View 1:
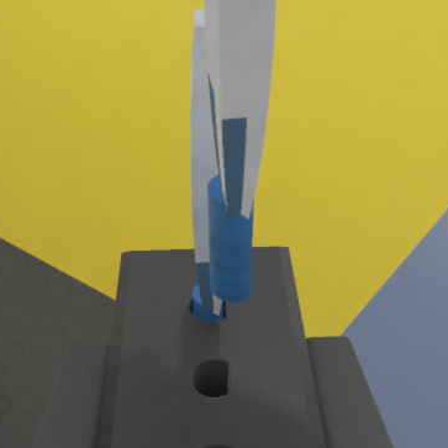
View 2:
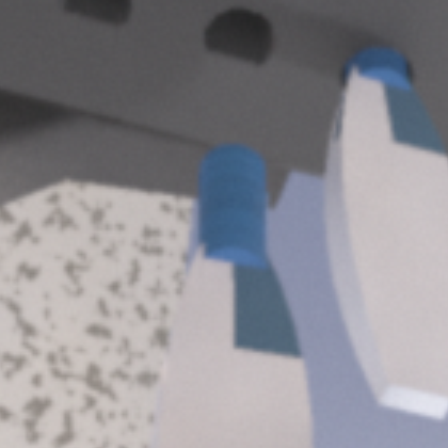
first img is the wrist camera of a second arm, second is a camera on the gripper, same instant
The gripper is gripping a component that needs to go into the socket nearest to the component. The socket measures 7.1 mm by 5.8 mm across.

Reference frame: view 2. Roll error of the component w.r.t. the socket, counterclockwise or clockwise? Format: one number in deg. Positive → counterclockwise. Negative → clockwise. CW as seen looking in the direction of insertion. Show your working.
Across its tip, its midline runs from (200, 163) to (264, 175)
Matched to the socket, that would run from (200, 161) to (264, 177)
So it's rolled about 5° counterclockwise
Final answer: 5
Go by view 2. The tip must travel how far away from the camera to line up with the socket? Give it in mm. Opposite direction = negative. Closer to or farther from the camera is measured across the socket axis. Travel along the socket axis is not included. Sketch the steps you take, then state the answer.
View 2: tip at (232, 169), socket at (239, 40)
View 1: tip at (233, 286), socket at (214, 376)
Let g be the gap along the axis, d the offset away from view 2's camera, and s the offset to the right in view 2
s ≈ -0.6 mm
In view 2 it looks 12.0 mm out along the axis: 0.51 g + 0.86 d = 12.0
In view 1 it looks 2.8 mm across the axis (right is positive): 0.95 d - 0.31 s = 2.8
Solving: g = 18.9 mm, d = 2.8 mm
Final answer: -2.8
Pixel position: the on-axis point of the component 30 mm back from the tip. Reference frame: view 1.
(235, 67)
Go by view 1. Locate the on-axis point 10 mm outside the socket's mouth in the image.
(213, 333)
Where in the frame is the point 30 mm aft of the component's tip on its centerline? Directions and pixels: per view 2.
(230, 390)
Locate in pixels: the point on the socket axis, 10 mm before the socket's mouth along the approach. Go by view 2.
(238, 93)
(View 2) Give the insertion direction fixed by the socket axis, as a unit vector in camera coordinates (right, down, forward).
[0.00, -0.64, 0.77]
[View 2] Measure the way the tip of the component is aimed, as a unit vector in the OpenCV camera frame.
[0.00, -0.64, 0.77]
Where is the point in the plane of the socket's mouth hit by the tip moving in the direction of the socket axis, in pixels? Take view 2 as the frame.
(233, 63)
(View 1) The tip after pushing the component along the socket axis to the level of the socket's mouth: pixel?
(232, 374)
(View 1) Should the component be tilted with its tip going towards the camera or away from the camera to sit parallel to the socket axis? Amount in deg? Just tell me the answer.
0 deg
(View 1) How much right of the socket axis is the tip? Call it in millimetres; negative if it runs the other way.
2.8
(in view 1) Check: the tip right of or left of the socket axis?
Right
